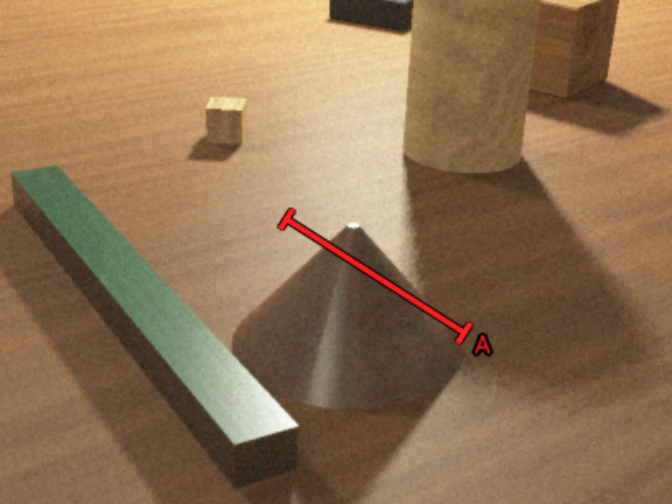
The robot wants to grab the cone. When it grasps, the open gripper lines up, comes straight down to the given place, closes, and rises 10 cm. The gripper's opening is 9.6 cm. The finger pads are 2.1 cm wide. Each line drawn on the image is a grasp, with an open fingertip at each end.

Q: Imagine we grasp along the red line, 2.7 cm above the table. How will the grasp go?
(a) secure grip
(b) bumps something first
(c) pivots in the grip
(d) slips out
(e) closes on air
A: d
